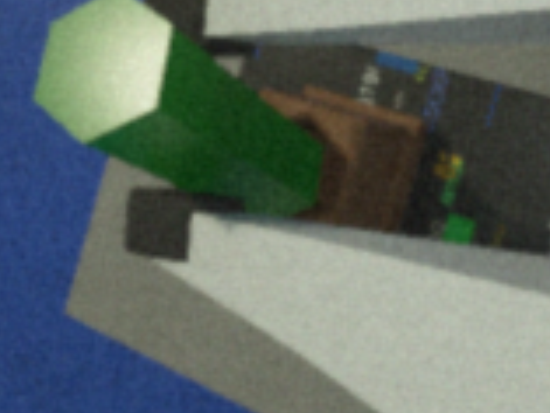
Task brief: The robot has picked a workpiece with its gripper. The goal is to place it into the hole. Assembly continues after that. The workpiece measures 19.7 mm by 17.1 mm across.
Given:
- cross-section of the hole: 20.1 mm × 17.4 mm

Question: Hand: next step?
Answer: Swing the workpiece's rear end 13° toward the bottom of the picture and 3° away from the viewer, pivoting on its leading end. Roll it 13° clockwise, as seen from its rear end. Then guide it straight in.
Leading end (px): (273, 170)
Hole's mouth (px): (293, 169)
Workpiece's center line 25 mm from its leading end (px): (213, 133)
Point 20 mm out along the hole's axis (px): (246, 170)
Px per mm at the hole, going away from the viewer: 5.1
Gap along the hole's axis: 9.0 mm
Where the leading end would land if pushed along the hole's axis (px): (292, 169)
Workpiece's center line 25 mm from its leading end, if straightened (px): (205, 172)
